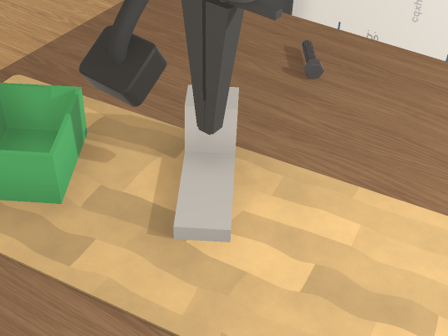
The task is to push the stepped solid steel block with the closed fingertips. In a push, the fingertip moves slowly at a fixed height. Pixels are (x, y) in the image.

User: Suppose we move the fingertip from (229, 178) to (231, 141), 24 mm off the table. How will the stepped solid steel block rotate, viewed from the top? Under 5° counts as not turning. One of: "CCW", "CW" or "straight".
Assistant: CCW
